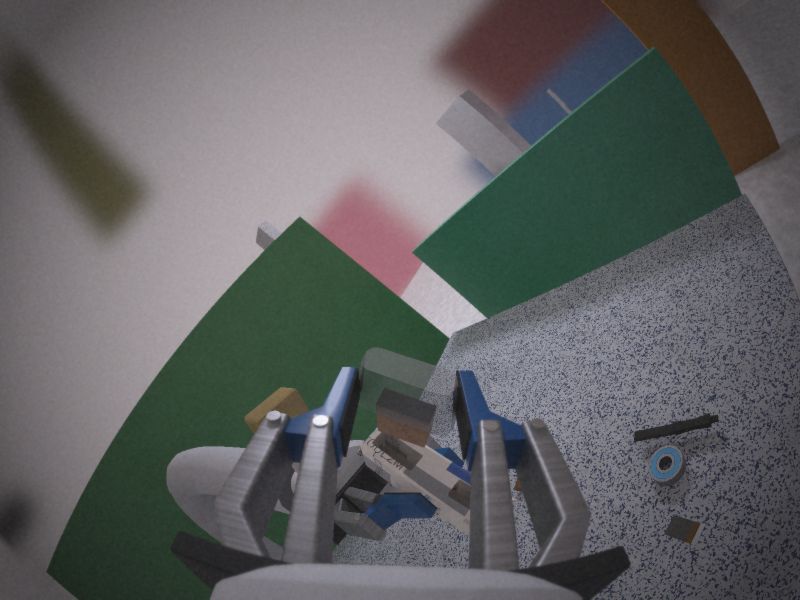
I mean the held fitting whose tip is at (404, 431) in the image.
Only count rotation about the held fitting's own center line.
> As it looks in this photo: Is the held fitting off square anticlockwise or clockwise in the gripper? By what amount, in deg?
20° clockwise
